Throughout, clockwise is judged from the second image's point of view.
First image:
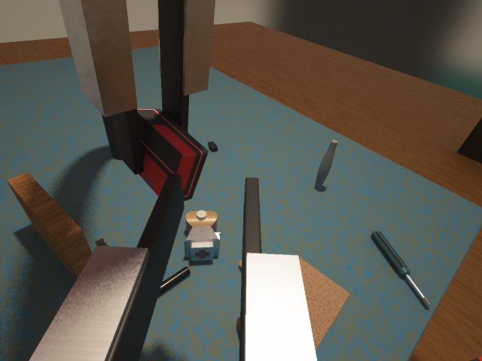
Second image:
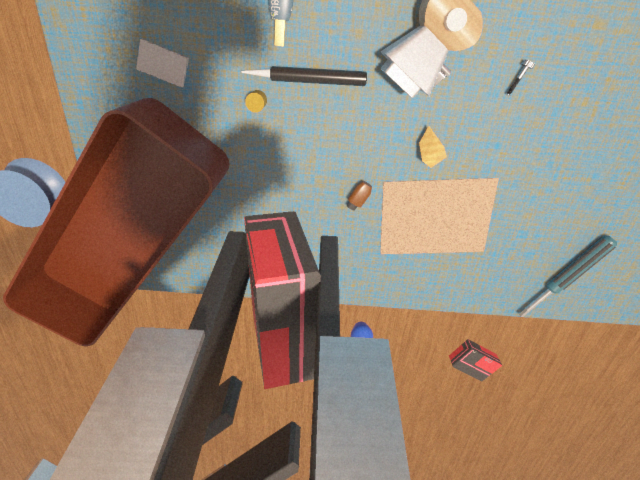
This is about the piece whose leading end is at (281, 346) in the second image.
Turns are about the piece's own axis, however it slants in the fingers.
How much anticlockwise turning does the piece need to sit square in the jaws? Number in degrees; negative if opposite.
-16
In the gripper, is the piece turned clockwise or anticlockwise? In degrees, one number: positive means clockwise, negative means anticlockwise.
-16
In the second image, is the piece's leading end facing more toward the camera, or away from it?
away
